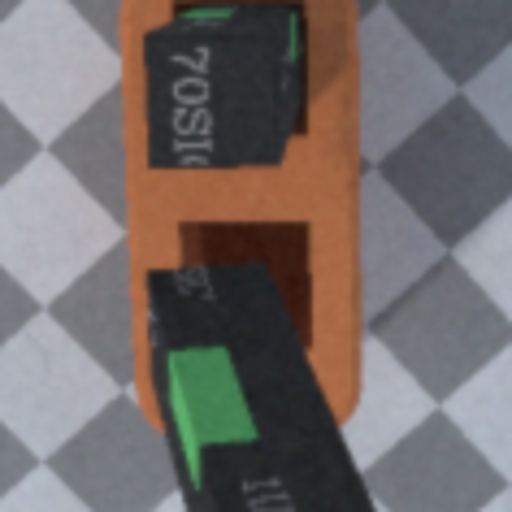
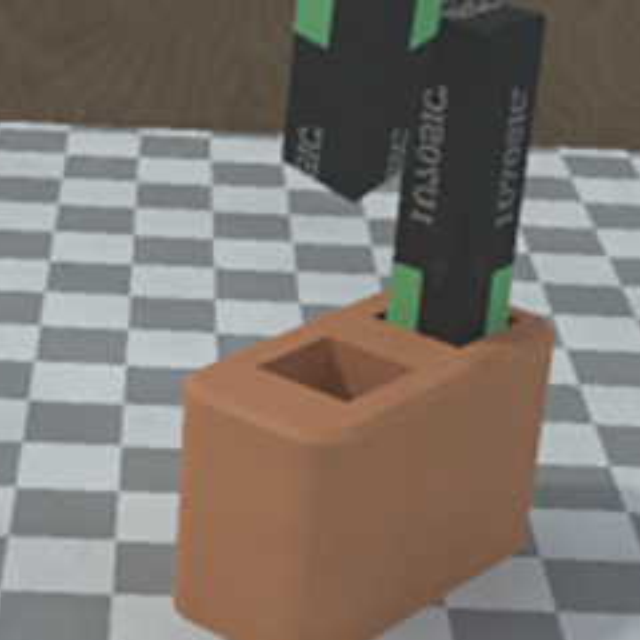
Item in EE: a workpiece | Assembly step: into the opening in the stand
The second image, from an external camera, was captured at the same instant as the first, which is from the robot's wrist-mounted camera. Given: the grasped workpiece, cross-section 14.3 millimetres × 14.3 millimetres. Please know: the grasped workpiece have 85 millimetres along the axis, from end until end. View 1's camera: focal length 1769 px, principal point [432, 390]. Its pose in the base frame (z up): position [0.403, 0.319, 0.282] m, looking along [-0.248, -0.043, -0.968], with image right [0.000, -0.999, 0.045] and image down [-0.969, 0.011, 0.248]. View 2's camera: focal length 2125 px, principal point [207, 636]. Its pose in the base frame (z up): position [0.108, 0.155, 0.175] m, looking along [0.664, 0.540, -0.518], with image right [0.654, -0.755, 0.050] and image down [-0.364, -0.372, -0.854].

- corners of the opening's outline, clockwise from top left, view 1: [178, 221], [310, 220], [312, 348], [183, 349]
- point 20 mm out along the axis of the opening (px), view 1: [237, 315]

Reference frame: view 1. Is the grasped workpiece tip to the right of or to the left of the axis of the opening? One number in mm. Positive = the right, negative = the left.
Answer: -2.9

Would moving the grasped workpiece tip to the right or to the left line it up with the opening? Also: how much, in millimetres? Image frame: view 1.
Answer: right, 2.9 mm
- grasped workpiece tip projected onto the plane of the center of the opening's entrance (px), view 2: [330, 358]
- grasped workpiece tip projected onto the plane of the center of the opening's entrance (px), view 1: [224, 270]

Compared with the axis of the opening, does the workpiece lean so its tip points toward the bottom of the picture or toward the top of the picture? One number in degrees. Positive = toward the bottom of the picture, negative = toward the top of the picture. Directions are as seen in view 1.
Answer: -12.9

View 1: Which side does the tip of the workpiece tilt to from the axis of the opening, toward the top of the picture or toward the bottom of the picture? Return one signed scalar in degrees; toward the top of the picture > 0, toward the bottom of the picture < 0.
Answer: +12.9

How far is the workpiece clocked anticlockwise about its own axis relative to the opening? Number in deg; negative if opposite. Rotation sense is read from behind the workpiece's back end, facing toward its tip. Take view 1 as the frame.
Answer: 0.0
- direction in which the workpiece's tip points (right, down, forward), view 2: [-0.06, 0.65, 0.75]

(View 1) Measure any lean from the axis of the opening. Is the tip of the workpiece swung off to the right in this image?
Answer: No.

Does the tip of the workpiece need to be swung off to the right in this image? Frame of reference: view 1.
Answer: Yes.

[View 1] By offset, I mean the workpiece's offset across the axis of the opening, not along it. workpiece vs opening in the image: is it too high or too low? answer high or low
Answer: high

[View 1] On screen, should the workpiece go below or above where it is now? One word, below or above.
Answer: below
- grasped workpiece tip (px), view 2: [347, 165]
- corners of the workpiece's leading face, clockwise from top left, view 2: [286, 164], [341, 128], [407, 166], [353, 203]
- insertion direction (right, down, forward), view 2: [-0.05, 0.85, 0.52]
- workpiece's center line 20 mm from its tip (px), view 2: [362, 50]
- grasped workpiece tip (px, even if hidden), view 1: [206, 318]
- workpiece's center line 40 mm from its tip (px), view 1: [263, 481]
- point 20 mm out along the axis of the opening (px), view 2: [347, 246]
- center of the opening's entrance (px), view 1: [246, 285]
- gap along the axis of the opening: 31.4 mm
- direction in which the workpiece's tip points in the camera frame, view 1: [-0.25, -0.45, 0.86]
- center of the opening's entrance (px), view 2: [336, 368]

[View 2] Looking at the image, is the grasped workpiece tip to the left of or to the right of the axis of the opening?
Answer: left

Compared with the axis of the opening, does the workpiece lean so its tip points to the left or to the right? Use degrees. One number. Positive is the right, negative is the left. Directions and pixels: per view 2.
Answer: -2.3
